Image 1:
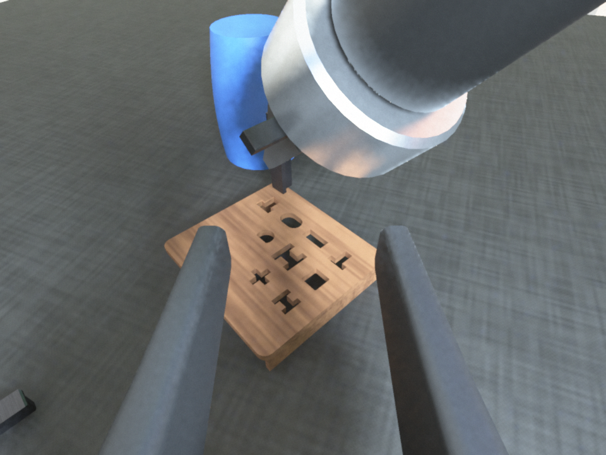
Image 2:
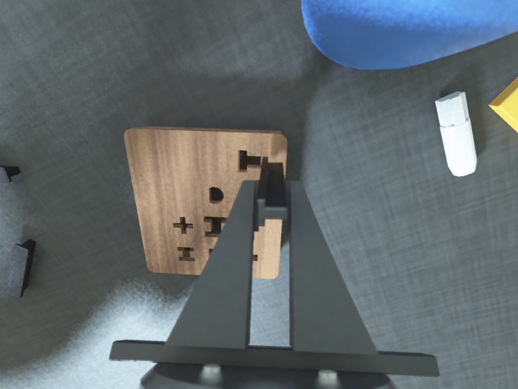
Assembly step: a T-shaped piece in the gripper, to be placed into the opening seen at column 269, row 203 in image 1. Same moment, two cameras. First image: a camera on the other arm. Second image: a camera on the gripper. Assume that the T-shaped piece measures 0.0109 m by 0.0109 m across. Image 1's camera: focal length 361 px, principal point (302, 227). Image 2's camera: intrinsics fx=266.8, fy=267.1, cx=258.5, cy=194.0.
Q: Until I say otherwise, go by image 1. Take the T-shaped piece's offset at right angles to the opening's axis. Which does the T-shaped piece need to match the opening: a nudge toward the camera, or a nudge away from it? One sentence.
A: It needs a nudge toward the camera.

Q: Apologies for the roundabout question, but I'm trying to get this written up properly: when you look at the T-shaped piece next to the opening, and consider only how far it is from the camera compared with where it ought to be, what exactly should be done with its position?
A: Move it closer to the camera

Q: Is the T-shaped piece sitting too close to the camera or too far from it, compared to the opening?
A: Too far

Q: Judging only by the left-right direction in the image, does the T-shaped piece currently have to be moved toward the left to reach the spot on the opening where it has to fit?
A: Yes

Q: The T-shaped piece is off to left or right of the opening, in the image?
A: Right
